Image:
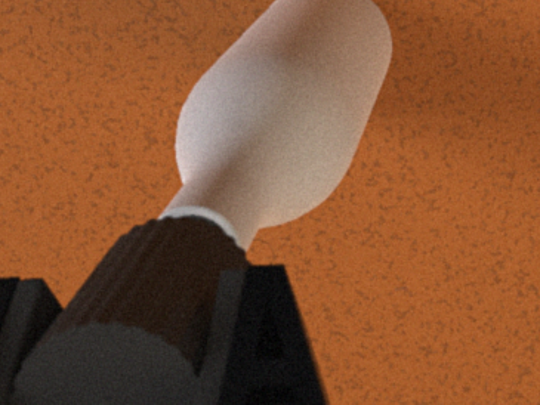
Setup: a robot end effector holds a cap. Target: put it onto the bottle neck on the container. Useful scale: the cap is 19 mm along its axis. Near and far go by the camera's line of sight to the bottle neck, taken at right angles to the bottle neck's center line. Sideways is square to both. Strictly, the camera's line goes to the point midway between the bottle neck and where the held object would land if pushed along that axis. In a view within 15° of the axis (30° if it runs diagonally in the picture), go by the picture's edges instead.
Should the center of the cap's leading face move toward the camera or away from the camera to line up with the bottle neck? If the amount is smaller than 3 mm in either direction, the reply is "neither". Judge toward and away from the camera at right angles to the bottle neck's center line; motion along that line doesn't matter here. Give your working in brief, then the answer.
Leading end at (178, 287), bottle neck at (193, 250)
Gap along the axis ≈ 7.9 mm
Pushed straight on, it lands at (201, 250)
Its miss has a component of 4.9 px toward the camera
Scale that way ≈ 8.65 px/mm
Offset = 4.9 / 8.65 = 0.6 mm
Answer: neither
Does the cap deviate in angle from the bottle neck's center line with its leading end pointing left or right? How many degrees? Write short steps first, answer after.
Leading end at (178, 287)
10 mm back along its center line: (146, 344)
If it were straight, that would be at (143, 343)
The difference has a component of 2.7 px right
At about 11.19 px/mm, that's 2.7 / 11.19 = 0.2 mm
Its tail end leans asin(0.2 / 10) = 1° that way, so its leading end points left
Answer: Left, 1°
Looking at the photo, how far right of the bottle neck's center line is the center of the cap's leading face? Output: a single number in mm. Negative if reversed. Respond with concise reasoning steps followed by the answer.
Leading end at (178, 287), bottle neck at (193, 250)
Gap along the axis ≈ 7.9 mm
Pushed straight on, it lands at (201, 250)
Its miss has a component of 7.0 px right
Scale that way ≈ 9.39 px/mm
Offset = 7.0 / 9.39 = 0.7 mm
Answer: 0.7
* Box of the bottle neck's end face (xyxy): [145, 206, 240, 294]
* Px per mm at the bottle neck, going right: 9.4
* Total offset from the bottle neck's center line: 0.9 mm
